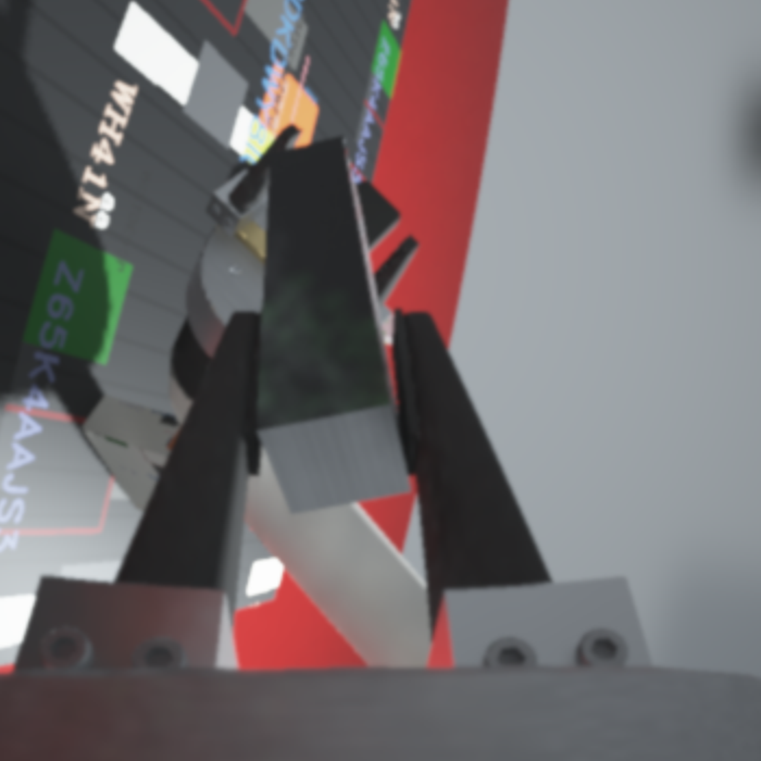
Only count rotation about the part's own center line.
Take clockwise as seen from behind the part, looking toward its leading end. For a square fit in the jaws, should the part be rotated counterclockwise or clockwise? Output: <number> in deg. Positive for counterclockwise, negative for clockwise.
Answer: -13
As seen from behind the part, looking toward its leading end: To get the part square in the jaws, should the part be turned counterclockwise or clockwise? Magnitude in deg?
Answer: clockwise, 13°
